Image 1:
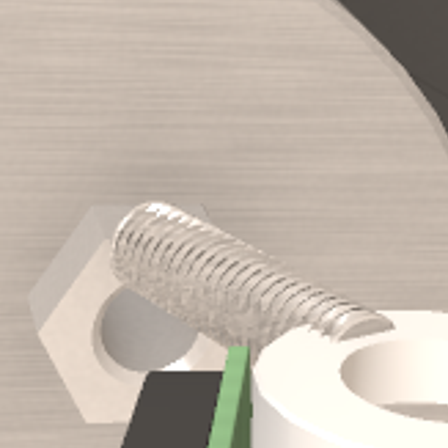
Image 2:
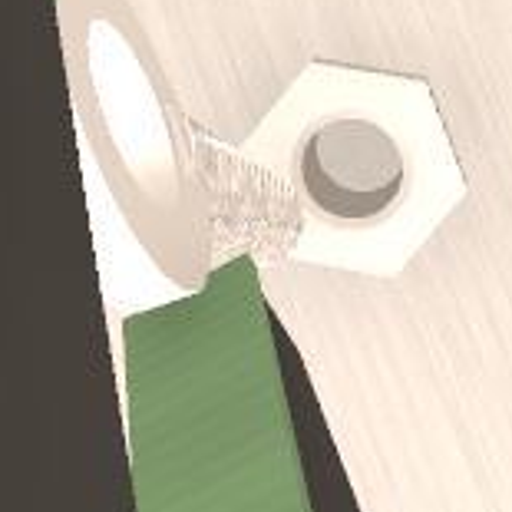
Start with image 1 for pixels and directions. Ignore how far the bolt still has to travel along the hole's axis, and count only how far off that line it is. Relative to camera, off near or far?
Near
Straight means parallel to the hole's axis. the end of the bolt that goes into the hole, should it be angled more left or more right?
right
